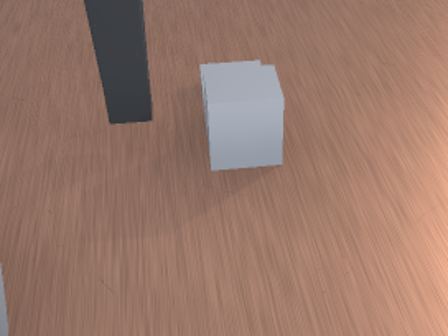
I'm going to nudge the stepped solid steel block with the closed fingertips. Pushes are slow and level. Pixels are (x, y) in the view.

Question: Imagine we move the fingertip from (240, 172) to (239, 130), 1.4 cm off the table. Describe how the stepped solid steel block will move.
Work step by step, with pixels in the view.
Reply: In the view, it goes mostly up.
The center of mass is at (239, 108).
The push's line passes through the center of mass.
Pushing up, through the center of mass, slides it with almost no turn.
Answer: It slides along with almost no turn.
